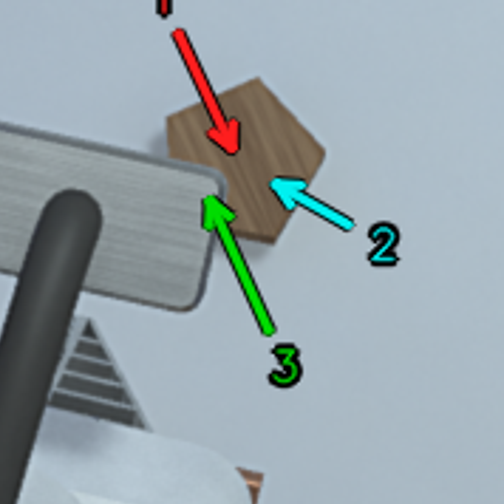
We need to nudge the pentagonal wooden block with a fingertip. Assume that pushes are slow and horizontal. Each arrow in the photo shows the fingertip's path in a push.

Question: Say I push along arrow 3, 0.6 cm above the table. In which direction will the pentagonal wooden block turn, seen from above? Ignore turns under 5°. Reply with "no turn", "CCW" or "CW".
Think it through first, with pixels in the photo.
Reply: The push goes from [269, 330] to [210, 200].
In the photo, it goes mostly up.
The center of mass is at [239, 164].
The push's line passes left of the center of mass.
Pushing up, left of the center of mass, turns it clockwise.
Answer: CW
